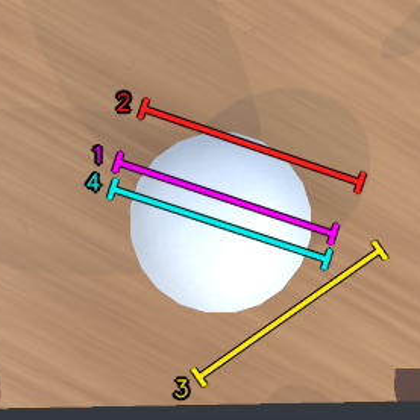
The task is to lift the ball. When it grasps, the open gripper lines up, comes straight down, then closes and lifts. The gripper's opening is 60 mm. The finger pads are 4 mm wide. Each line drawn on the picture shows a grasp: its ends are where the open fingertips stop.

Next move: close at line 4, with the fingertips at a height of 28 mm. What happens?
It's held firmly, and lifts cleanly.
